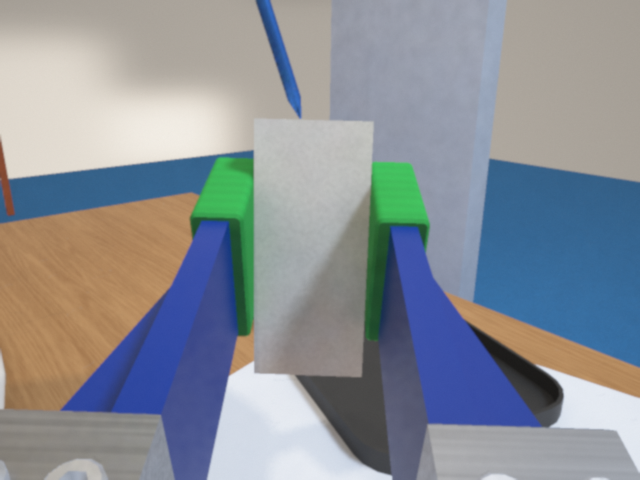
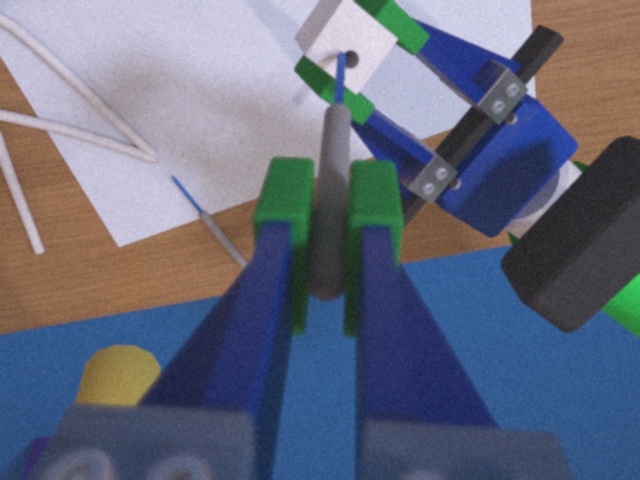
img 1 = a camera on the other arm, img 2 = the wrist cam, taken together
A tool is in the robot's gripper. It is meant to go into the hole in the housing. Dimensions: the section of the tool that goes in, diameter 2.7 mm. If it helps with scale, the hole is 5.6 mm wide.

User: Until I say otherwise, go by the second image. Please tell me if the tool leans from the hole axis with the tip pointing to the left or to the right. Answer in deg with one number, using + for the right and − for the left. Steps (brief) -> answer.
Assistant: Tip at [341, 51]
50 mm back along its center line: [335, 142]
If it were straight, that would be at [377, 82]
The difference has a component of 37.2 px to the left
At about 4.32 px/mm, that's 37.2 / 4.32 = 8.6 mm
Its tail end leans asin(8.6 / 50) = 10° that way, so its tip points to the right
=> +10
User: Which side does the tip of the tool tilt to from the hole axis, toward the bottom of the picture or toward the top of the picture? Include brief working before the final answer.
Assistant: Tip at [341, 51]
50 mm back along its center line: [335, 142]
If it were straight, that would be at [377, 82]
The difference has a component of 62.0 px toward the bottom of the picture
At about 4.38 px/mm, that's 62.0 / 4.38 = 14.2 mm
Its tail end leans asin(14.2 / 50) = 16° that way, so its tip points toward the top of the picture
=> Up
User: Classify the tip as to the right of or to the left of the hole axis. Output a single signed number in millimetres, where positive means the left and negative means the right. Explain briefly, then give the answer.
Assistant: Tip at [341, 51], hole at [350, 59]
Gap along the axis ≈ 0.2 mm
Pushed straight in, it lands at [341, 51]
Its miss has a component of 8.6 px to the left
Scale that way ≈ 3.22 px/mm
Offset = 8.6 / 3.22 = 2.7 mm
=> +2.7
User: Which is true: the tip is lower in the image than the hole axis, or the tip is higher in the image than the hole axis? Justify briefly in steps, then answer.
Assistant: Tip at [341, 51], hole at [350, 59]
Gap along the axis ≈ 0.2 mm
Pushed straight in, it lands at [341, 51]
Its miss has a component of 8.2 px toward the top of the picture
Scale that way ≈ 3.41 px/mm
Offset = 8.2 / 3.41 = 2.4 mm
=> Higher
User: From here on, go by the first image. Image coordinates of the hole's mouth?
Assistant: [298, 119]
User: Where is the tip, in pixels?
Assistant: [300, 118]
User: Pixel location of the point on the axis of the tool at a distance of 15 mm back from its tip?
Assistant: [275, 40]
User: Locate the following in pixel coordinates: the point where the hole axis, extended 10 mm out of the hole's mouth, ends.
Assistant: [299, 63]
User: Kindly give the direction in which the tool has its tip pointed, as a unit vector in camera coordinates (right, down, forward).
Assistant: [0.31, 0.93, 0.22]
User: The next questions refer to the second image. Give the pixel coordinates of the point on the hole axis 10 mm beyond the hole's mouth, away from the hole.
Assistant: [356, 64]
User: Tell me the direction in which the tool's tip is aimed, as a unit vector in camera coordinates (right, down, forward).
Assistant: [0.07, -0.68, 0.73]
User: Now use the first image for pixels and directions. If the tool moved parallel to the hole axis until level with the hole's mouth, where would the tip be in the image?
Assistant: [300, 119]
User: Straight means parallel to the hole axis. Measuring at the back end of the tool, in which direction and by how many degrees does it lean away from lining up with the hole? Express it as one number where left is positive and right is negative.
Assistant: +19°
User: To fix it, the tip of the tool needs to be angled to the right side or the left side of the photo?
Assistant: It needs to be angled to the left side.
